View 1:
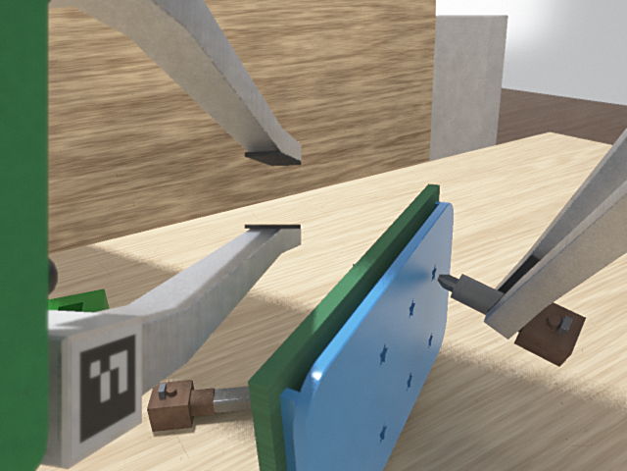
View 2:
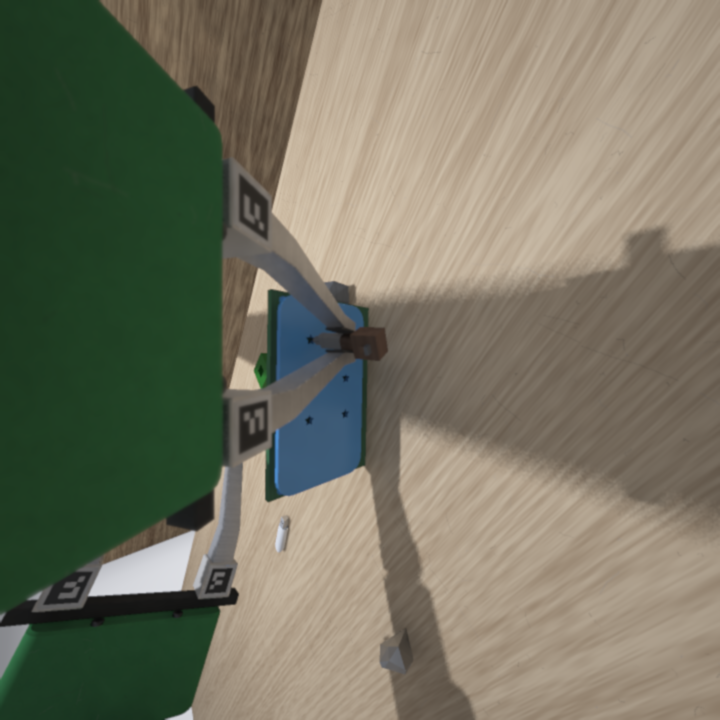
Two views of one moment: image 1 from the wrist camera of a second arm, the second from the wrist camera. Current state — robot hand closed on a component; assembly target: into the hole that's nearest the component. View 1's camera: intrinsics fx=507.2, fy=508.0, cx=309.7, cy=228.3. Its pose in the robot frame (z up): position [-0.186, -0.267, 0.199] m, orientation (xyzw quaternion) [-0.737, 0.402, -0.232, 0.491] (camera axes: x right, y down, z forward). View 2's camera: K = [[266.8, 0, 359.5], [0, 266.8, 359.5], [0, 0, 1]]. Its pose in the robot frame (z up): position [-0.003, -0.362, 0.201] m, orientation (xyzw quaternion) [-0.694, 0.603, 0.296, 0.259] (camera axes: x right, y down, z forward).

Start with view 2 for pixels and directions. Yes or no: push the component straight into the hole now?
No. Swing the component's tail end 5° up in the image and 15° towards the camera, pivoting on its tip. Turn it 27° clockwise, as seen from its tail end. Move the component 1.2 mm towards the camera. Then slide it straight in.
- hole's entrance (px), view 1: [433, 273]
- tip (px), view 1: [438, 276]
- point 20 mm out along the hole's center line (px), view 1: [484, 282]
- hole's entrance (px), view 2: [310, 339]
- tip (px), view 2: [313, 339]
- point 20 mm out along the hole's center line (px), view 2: [327, 338]
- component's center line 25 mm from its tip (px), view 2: [343, 341]
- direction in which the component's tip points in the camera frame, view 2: [-0.86, -0.09, 0.50]
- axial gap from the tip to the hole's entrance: 2.0 mm
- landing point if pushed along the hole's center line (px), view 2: [312, 340]
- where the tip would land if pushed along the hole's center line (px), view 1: [433, 275]
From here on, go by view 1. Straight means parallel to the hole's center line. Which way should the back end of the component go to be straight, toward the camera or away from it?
Toward the camera, by 5°.
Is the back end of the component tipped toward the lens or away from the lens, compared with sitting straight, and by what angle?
Away from the lens, 5°
